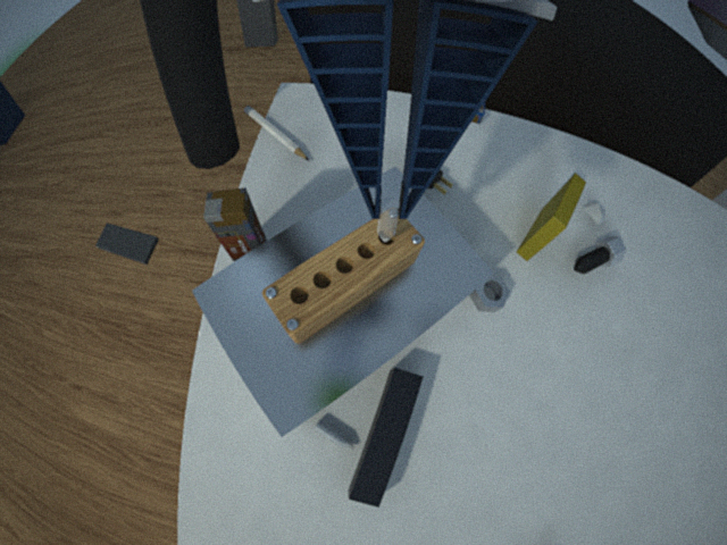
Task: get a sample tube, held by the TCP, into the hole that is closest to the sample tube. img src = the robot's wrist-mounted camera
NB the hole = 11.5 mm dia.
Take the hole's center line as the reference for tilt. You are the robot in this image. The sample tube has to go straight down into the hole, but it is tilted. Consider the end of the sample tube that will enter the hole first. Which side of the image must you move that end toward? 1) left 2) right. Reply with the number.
1

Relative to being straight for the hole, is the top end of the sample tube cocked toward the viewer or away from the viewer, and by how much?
Away from the viewer, 6°

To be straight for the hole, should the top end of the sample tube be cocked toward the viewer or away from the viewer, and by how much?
Toward the viewer, 6°

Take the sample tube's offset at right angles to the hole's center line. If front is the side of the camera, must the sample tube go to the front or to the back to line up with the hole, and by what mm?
To the back, 5.3 mm.

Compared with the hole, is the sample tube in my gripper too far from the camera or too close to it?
It's too close to the camera.
